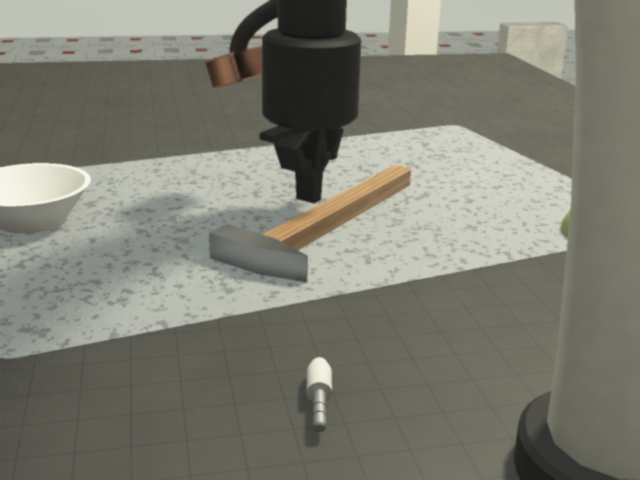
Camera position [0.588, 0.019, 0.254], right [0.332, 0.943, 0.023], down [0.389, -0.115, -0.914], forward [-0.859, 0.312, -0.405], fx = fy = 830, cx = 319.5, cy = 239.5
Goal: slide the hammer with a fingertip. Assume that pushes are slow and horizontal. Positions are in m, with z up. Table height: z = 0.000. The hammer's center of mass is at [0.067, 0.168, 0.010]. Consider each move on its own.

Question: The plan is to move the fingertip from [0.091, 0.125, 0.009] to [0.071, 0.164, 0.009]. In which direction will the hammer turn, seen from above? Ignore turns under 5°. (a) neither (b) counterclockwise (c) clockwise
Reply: a

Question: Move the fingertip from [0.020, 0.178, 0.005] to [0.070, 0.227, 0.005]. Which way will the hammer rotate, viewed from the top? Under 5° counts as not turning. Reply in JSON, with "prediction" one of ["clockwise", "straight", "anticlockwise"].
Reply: {"prediction": "clockwise"}

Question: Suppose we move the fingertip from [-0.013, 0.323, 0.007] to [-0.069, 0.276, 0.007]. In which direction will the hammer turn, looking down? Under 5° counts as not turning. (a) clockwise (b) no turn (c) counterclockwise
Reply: c

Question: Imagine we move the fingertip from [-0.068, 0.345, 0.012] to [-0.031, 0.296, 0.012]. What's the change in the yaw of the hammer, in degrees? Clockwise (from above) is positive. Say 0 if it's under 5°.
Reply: 0
